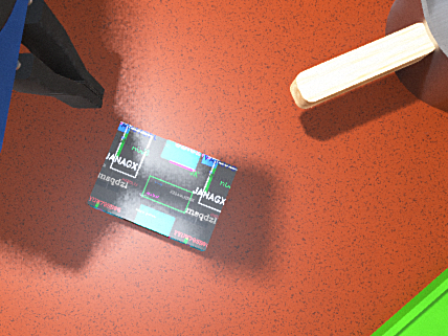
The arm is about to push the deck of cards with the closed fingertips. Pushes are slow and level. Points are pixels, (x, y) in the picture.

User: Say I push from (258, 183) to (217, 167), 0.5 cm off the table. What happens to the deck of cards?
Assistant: It slides, and turns counterclockwise by about 20° (seen from above).
